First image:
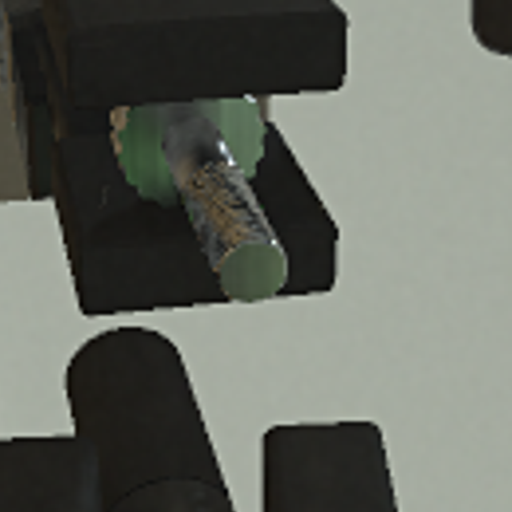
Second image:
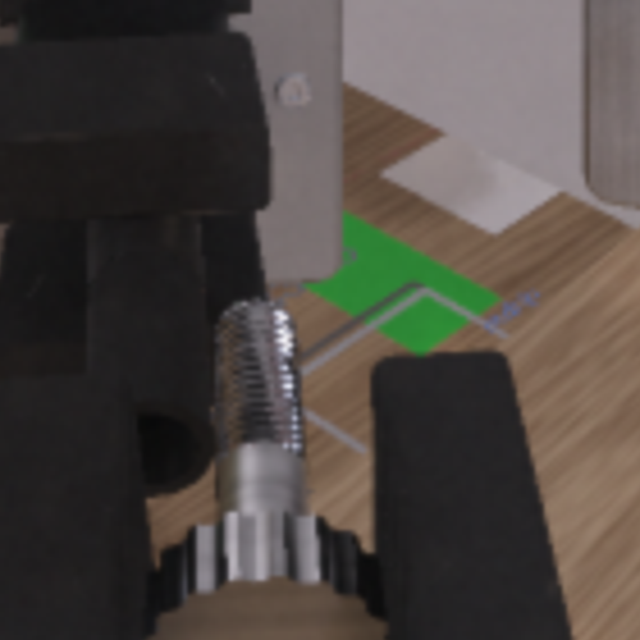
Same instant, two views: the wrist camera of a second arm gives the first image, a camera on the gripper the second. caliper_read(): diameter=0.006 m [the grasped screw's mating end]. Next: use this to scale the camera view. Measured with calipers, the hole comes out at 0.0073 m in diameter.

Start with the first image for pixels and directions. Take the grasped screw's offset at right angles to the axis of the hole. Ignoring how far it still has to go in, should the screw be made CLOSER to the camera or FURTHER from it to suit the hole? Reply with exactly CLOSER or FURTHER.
FURTHER

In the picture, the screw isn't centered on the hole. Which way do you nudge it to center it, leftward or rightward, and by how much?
Leftward, 12.6 mm

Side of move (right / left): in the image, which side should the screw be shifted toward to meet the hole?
Left

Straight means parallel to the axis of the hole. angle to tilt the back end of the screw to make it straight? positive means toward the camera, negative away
+3°

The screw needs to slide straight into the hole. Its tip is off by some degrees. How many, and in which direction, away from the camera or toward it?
3 degrees, toward the camera.
